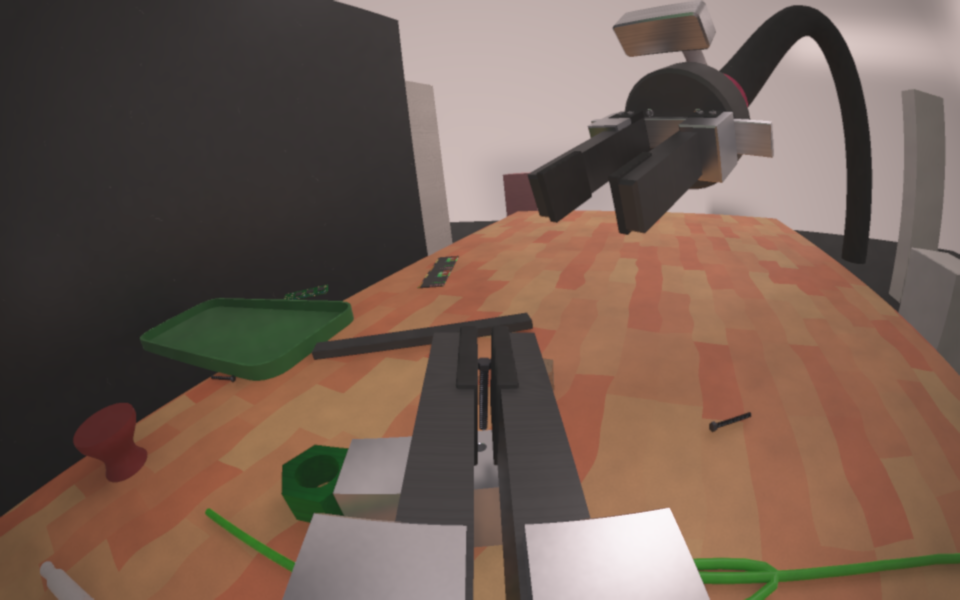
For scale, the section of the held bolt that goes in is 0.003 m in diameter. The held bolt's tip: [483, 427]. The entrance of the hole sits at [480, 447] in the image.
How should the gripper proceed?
Swing the held bolt's top 6° left, pivoting on its tip. Shift the held bolt 1.8 mm left and 0.6 mm away from the camera. Then push it straight in.
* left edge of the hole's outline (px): [474, 448]
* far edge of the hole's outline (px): [479, 443]
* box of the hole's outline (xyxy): [474, 443, 486, 451]
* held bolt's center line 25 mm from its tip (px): [484, 362]
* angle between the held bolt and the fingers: 90°
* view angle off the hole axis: 48°
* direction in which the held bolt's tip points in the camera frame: [0.00, 0.94, 0.35]
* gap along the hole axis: 9.1 mm
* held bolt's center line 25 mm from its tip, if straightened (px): [475, 363]
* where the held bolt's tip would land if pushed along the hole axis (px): [485, 447]
